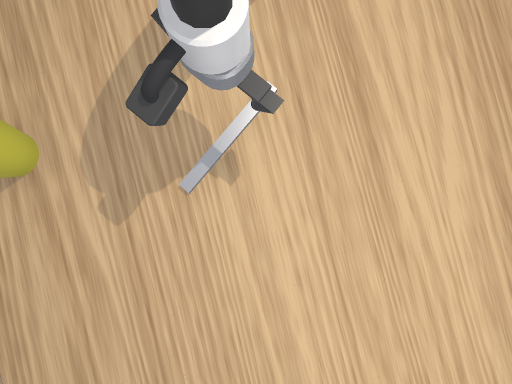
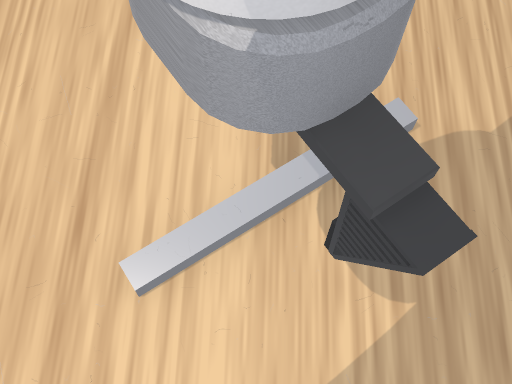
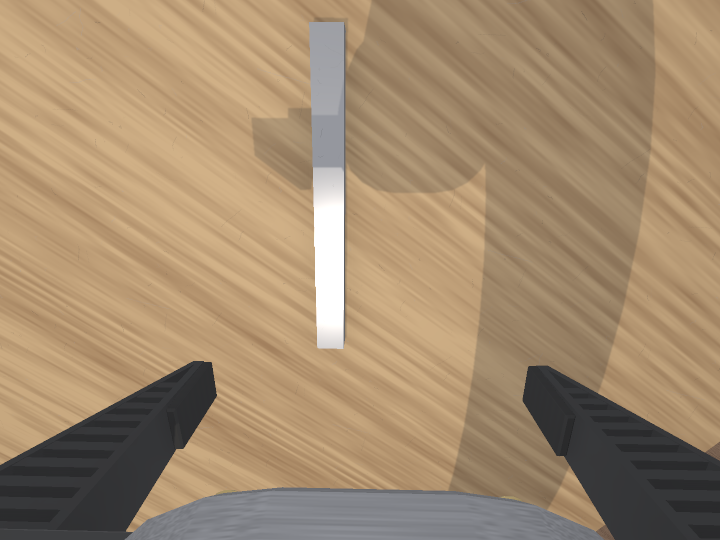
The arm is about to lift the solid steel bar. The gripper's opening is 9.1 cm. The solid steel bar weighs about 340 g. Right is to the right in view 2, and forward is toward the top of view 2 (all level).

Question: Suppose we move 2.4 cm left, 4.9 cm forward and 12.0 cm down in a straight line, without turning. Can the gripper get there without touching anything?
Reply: Yes.
